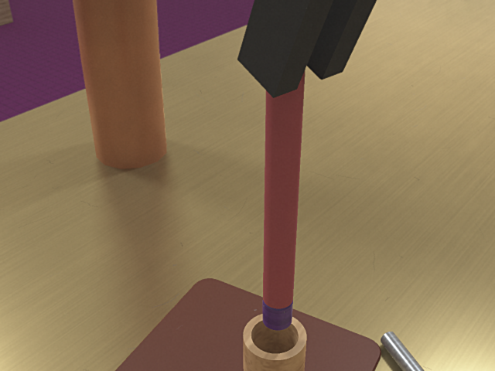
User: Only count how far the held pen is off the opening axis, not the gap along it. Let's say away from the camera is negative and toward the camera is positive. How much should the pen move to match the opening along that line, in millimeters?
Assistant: -1.5 mm
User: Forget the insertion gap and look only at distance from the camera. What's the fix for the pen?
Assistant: Move it away from the camera.
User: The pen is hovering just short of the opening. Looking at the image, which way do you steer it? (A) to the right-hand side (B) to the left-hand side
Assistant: B
